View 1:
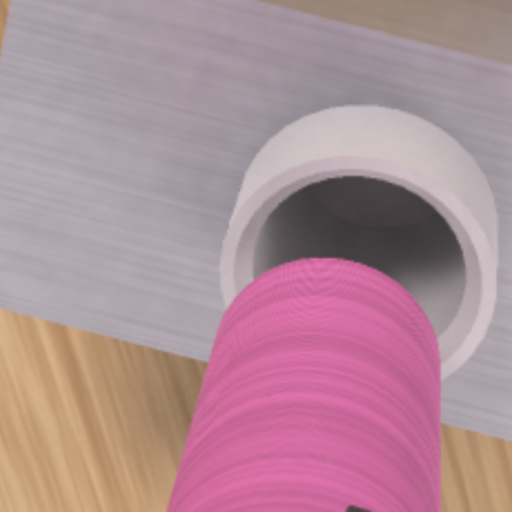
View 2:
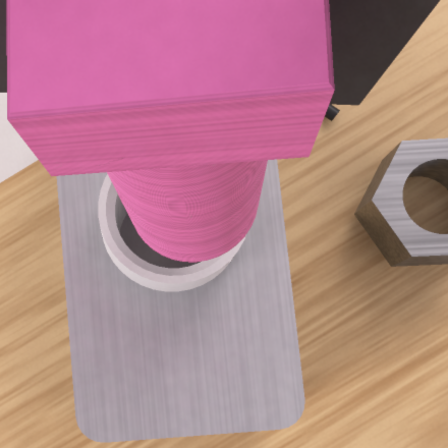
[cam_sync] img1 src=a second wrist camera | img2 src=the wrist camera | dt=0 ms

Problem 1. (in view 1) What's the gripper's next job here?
Swing the held shaft's back end 6 deg farther from the camera, pivoting on its tip. Move the held shaft 1.9 mm right and 2.9 mm closer to the camera. Then slide it straight in.
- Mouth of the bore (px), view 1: (357, 281)
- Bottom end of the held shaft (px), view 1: (326, 364)
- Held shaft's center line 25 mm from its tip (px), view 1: (308, 491)
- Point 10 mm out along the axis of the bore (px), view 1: (349, 328)
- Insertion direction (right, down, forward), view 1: [0.10, -0.29, 0.95]
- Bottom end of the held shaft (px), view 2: (192, 198)
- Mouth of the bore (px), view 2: (174, 208)
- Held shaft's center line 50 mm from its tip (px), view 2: (180, 107)
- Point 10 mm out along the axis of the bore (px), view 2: (176, 196)
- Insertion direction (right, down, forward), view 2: [0.09, 0.11, 0.99]
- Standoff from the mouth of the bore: 13.5 mm
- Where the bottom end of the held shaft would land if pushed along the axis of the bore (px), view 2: (188, 214)
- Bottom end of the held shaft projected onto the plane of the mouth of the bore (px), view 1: (338, 298)
